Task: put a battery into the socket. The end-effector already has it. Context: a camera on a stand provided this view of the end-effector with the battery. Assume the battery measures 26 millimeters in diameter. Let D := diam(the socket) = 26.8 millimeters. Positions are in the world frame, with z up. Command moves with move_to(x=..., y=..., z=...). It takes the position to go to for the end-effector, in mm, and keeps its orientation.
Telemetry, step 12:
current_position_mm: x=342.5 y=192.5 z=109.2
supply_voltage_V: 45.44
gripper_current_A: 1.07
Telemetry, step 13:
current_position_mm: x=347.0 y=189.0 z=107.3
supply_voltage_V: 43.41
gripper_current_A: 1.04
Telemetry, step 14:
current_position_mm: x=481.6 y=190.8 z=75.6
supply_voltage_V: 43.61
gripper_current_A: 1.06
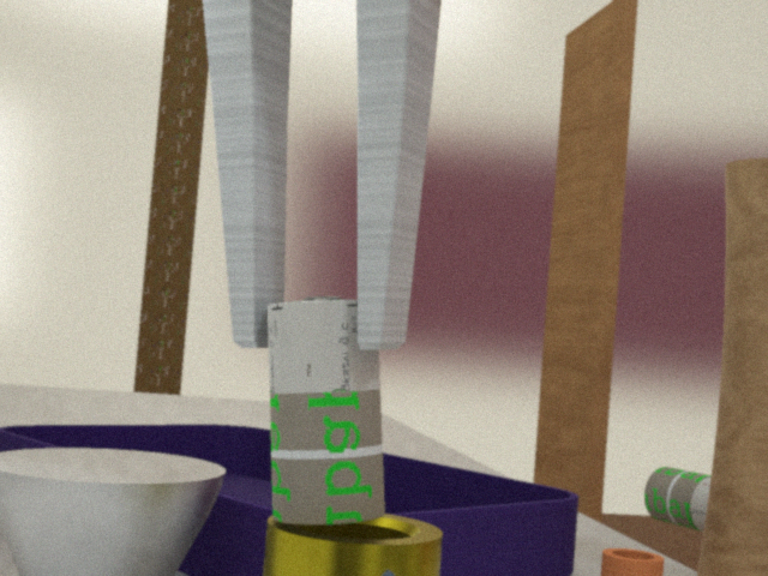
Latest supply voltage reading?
43.61 V
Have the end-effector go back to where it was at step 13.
move_to(x=347.0, y=189.0, z=107.3)
